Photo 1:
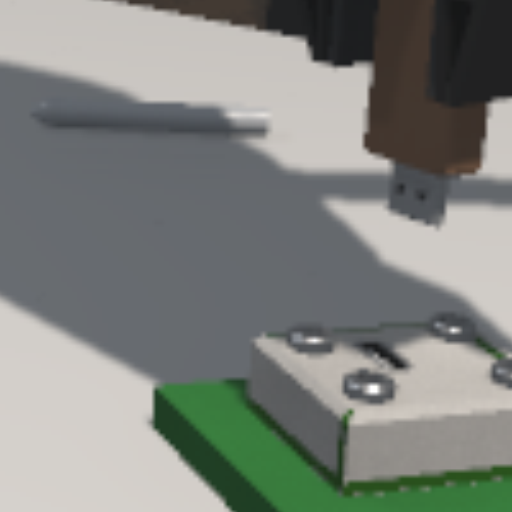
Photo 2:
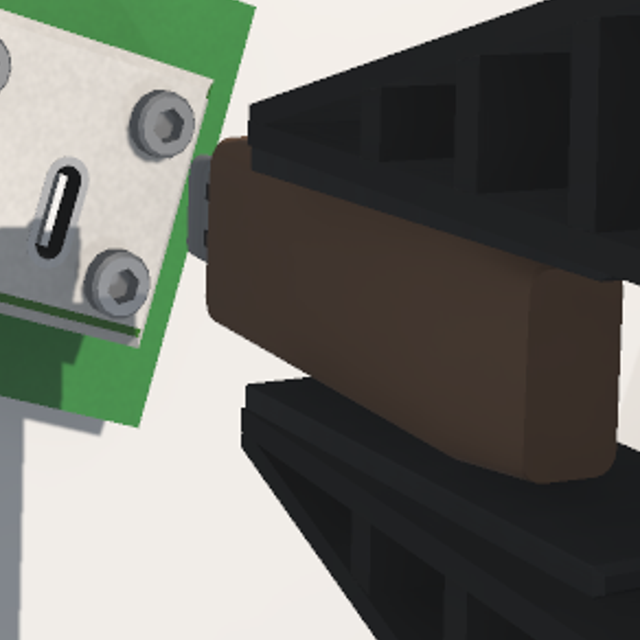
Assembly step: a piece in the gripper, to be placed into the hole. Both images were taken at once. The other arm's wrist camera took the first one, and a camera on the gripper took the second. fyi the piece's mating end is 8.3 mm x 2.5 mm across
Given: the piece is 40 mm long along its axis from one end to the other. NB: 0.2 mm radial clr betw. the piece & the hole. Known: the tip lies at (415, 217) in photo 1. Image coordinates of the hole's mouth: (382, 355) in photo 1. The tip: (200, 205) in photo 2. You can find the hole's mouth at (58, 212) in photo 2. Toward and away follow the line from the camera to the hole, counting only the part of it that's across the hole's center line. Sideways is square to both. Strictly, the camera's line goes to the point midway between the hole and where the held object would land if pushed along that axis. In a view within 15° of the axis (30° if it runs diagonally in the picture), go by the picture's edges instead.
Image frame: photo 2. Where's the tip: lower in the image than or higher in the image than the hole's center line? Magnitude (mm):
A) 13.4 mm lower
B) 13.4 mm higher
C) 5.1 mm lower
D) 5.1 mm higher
D
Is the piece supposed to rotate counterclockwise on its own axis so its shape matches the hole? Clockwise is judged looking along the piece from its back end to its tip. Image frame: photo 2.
no
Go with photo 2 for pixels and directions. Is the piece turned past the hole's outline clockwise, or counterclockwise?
counterclockwise
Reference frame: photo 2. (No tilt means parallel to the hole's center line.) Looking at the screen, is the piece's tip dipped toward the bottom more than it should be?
No
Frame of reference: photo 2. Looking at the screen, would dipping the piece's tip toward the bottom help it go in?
Yes
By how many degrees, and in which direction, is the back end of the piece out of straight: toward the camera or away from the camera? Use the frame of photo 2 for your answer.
2°, toward the camera
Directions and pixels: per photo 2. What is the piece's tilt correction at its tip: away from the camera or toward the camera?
The tip needs 2° toward the camera.
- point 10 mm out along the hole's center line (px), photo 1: (389, 278)
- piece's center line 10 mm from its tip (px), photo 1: (424, 137)
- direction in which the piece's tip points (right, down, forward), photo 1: [-0.09, 0.99, 0.10]
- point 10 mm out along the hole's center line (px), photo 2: (116, 238)
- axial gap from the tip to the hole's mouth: 19.6 mm
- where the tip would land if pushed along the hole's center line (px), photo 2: (75, 159)
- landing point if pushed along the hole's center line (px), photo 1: (401, 371)
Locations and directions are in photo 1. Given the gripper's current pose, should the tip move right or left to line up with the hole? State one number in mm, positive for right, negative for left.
-2.4
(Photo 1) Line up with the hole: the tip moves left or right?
left
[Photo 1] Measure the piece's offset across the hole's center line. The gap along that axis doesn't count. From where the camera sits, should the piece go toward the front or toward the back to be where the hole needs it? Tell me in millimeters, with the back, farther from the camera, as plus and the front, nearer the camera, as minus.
+4.5 mm
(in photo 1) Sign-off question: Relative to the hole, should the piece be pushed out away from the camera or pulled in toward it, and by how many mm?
Out away from the camera, 4.5 mm
